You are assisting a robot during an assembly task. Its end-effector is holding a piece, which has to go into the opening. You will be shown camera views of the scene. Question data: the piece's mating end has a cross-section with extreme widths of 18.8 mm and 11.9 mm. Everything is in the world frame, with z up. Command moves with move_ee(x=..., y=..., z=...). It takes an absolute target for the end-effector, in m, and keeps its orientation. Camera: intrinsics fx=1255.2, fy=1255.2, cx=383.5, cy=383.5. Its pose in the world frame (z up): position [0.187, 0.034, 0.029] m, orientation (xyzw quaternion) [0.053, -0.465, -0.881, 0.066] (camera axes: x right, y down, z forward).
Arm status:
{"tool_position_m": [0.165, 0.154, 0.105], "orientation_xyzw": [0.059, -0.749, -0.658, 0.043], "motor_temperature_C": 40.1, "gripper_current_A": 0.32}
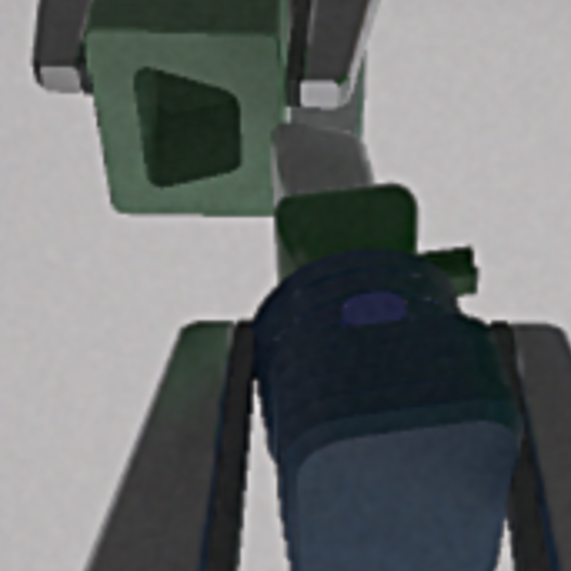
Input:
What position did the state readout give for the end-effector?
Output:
[0.165, 0.154, 0.105]
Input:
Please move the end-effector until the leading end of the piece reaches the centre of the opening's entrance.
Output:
move_ee(x=0.180, y=0.164, z=0.104)
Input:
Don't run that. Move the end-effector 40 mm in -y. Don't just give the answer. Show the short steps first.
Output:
Now at [0.165, 0.154, 0.105]
Move by [0.000, -0.040, 0.000]
x: 0.165 + 0.000 = 0.165
y: 0.154 - 0.040 = 0.114
z: 0.105 + 0.000 = 0.105
=> move_ee(x=0.165, y=0.114, z=0.105)
